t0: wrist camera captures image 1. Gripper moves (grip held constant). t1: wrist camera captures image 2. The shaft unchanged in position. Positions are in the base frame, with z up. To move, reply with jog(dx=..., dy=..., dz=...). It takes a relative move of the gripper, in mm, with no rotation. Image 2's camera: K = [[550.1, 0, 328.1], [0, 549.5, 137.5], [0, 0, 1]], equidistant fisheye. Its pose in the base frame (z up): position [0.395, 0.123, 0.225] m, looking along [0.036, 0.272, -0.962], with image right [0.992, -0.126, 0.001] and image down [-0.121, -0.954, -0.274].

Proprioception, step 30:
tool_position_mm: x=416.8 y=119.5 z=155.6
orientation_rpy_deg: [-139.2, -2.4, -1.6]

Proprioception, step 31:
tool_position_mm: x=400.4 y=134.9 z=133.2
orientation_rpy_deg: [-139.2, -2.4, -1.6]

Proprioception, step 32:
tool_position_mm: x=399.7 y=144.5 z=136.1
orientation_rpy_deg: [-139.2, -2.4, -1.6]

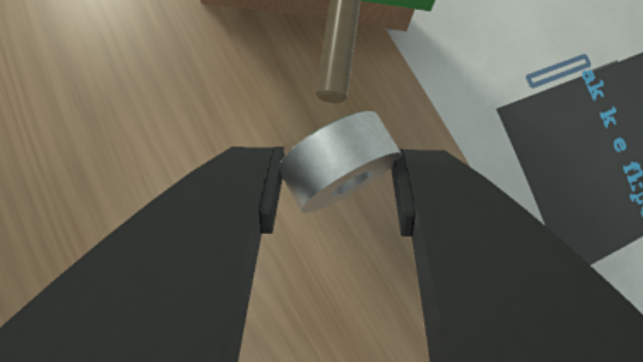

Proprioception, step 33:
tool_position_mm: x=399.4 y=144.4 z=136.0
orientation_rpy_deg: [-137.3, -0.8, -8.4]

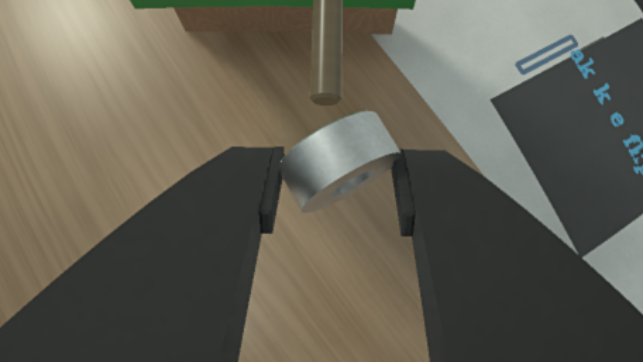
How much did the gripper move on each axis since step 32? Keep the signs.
x=-0.3 y=-0.1 z=-0.1
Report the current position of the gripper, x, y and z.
x=399.4 y=144.4 z=136.0
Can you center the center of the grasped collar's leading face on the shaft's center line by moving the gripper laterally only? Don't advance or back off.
jog(dx=-0.6, dy=0.1, dz=-13.2)
